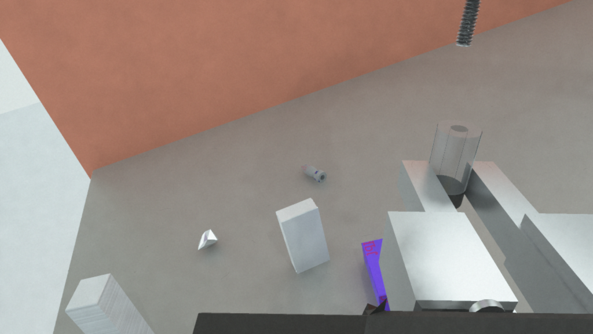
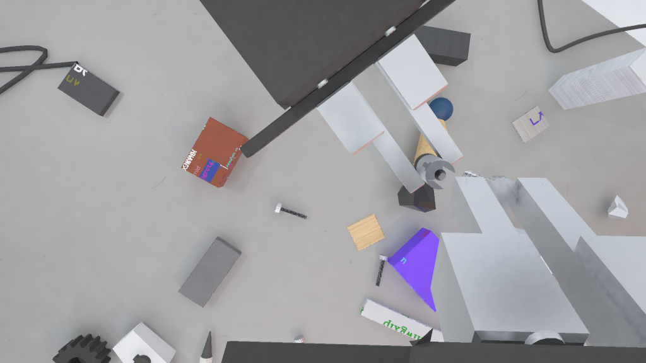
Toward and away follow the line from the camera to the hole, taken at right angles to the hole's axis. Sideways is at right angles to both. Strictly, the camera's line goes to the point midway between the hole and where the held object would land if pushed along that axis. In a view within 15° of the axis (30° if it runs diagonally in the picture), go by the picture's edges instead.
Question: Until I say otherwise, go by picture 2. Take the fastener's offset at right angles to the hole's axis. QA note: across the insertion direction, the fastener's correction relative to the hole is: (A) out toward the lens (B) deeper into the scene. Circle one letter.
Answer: A
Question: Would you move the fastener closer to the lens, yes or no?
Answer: Yes
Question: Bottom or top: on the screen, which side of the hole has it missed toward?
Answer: top
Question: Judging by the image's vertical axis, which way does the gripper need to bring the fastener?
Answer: Down
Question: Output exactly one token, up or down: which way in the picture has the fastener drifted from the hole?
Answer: up
